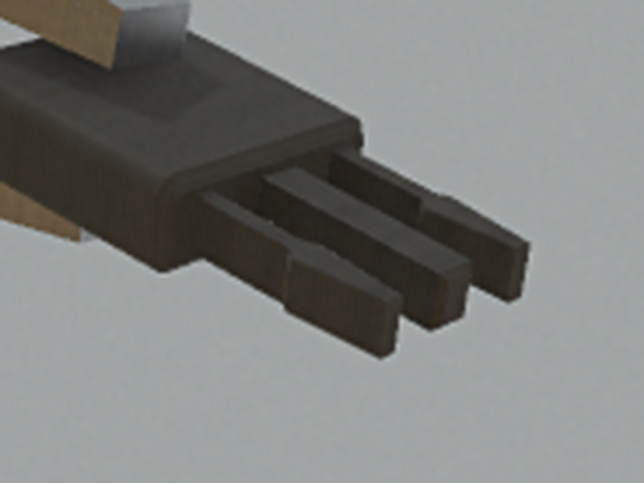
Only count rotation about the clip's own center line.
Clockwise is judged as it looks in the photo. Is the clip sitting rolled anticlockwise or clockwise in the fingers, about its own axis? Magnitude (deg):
anticlockwise, 10°

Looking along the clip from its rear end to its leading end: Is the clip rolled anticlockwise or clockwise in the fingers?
clockwise

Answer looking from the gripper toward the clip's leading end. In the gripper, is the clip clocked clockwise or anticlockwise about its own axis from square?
clockwise
